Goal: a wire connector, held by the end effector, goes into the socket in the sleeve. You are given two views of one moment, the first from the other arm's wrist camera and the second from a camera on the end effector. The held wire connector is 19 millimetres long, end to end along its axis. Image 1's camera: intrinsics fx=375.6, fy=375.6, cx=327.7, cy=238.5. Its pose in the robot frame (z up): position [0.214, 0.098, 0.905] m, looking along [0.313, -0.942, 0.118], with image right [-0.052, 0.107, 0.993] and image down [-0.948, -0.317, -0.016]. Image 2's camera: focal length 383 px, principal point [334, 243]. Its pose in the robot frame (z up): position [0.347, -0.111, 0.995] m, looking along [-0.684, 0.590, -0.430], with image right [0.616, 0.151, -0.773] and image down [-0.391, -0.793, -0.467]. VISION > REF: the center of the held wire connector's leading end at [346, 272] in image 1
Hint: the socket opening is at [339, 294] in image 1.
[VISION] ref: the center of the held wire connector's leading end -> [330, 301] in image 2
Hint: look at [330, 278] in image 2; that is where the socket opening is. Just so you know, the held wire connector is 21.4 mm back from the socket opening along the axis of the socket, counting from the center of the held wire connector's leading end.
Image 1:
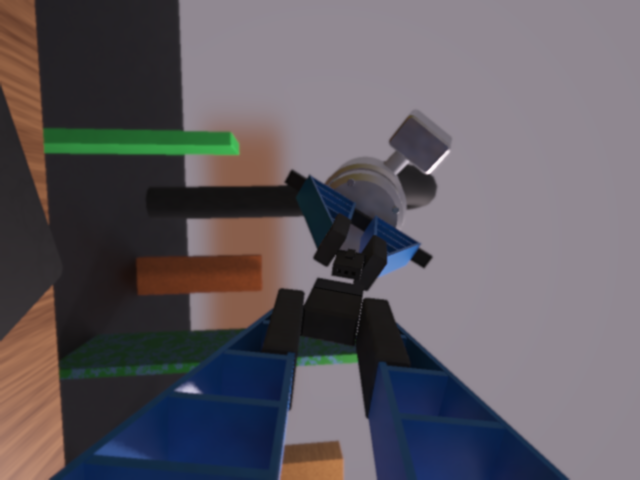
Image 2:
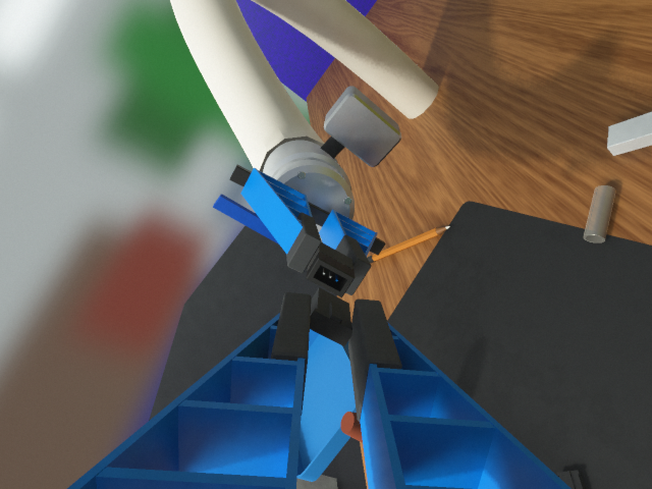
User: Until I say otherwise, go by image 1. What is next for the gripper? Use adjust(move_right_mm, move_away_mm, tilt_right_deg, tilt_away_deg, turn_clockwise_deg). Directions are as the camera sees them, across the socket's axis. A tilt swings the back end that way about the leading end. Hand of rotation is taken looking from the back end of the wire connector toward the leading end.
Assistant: adjust(-0.1, 0.2, 0, 0, 0)

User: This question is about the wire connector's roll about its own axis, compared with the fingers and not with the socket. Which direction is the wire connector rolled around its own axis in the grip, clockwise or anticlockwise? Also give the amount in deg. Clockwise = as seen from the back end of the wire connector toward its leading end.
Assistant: 24° clockwise
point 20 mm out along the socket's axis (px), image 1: [345, 273]
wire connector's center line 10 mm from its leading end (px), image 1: [348, 264]
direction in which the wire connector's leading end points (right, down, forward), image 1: [-0.16, 0.27, -0.95]
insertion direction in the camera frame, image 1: [-0.16, 0.27, -0.95]
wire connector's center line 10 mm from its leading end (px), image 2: [330, 314]
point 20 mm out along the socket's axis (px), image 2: [330, 300]
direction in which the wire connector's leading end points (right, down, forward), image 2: [-0.01, -0.29, 0.96]
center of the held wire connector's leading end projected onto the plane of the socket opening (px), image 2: [330, 278]
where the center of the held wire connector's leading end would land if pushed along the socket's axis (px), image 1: [339, 293]
